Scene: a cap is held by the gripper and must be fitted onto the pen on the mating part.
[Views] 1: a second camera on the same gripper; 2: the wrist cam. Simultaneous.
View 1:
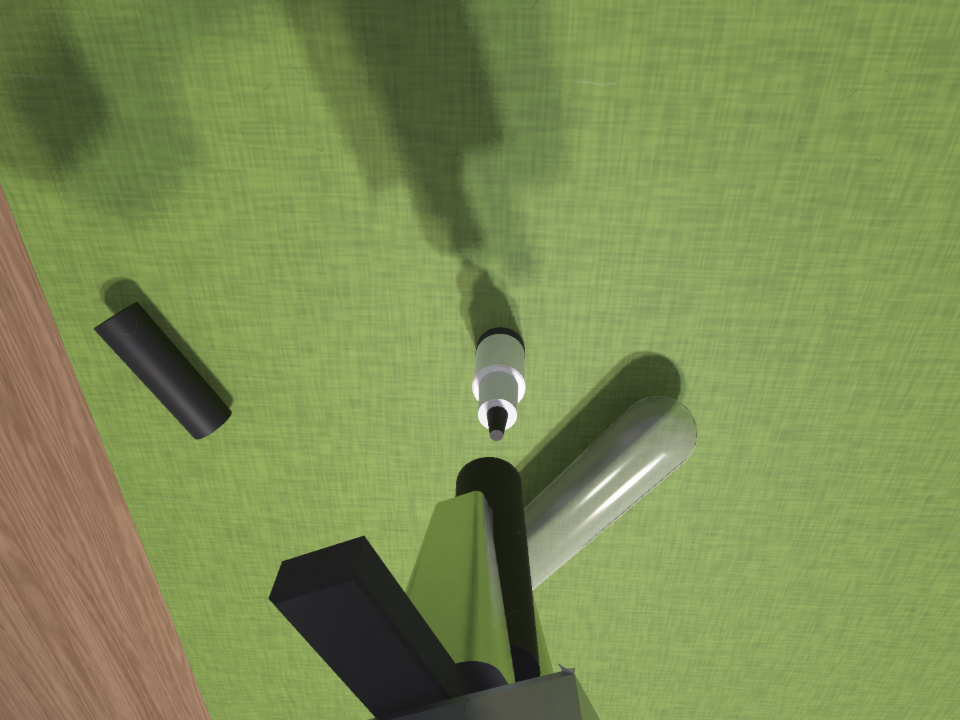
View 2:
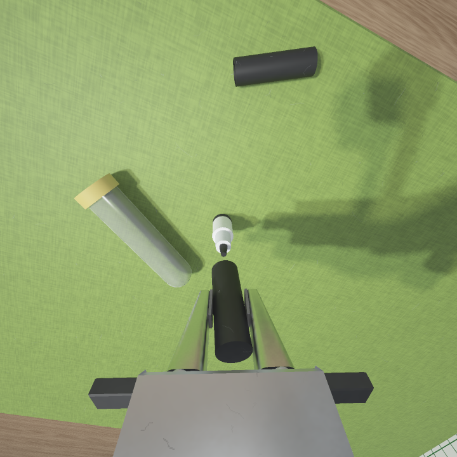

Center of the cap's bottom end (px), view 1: x=488, y=483
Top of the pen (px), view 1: x=496, y=435
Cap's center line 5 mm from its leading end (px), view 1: x=488, y=495
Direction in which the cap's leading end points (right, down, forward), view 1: [0.00, -0.42, 0.91]
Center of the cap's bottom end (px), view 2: x=224, y=270
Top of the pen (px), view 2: x=223, y=254
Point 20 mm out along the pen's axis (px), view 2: x=224, y=272
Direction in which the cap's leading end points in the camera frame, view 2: [-0.09, -0.50, 0.86]
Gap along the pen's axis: 19.7 mm
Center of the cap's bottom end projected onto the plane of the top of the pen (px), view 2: x=223, y=252
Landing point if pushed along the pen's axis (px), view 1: x=491, y=436

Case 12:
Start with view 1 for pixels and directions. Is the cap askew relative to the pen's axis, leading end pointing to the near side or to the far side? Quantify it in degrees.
4 deg to the far side

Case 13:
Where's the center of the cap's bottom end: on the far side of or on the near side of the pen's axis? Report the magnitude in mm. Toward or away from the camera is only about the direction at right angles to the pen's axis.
0.6 mm to the far side

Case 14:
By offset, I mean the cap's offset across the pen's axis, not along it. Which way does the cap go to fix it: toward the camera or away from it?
Toward the camera, 0.6 mm.

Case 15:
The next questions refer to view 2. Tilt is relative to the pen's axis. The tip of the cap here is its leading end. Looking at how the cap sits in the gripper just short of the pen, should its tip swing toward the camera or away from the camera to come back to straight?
Its tip should swing 4° away from the camera.

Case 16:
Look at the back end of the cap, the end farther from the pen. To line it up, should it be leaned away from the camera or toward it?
Toward it
